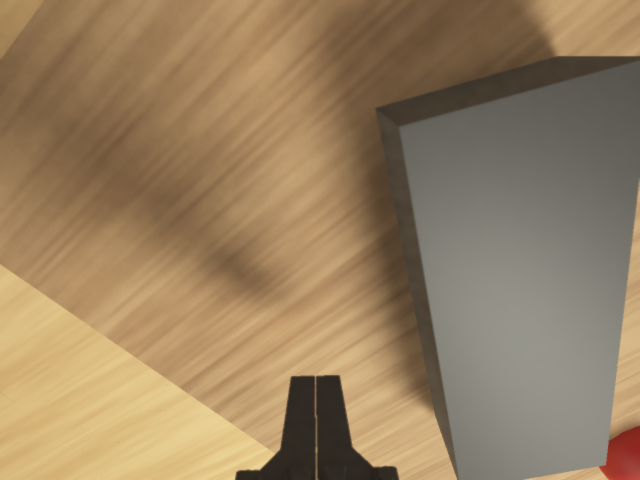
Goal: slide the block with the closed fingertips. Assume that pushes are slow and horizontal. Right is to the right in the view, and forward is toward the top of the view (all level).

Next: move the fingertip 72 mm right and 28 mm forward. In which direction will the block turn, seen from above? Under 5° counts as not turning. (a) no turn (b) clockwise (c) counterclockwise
a

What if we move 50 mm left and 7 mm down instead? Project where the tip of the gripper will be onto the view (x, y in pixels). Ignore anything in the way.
(193, 375)

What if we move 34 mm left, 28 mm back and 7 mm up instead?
(232, 450)

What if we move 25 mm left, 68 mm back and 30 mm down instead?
(269, 432)

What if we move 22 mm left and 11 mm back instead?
(262, 406)

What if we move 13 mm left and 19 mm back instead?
(285, 418)
